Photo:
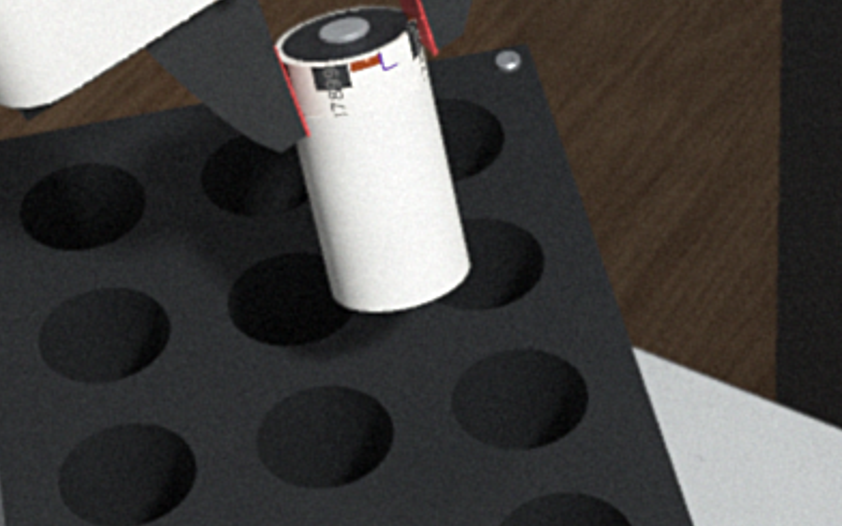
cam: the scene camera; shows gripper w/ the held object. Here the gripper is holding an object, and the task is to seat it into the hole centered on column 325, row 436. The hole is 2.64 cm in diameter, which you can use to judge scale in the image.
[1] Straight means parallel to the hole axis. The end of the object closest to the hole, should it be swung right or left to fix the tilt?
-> It should be swung left.
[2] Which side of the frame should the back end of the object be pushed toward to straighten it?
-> Right
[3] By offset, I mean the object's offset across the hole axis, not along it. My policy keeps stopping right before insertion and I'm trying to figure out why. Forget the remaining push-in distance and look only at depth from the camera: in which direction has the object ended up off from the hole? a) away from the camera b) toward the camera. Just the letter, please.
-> a
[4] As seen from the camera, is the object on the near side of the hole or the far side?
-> far
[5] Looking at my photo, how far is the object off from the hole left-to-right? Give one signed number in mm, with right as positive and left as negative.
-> +17.9 mm
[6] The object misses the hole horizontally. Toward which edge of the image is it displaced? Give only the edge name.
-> right
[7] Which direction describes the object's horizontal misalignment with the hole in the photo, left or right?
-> Right
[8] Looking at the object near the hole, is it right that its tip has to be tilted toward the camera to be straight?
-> No
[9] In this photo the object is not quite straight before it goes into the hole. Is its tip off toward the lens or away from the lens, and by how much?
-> Toward the lens, 19°
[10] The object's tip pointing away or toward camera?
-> toward
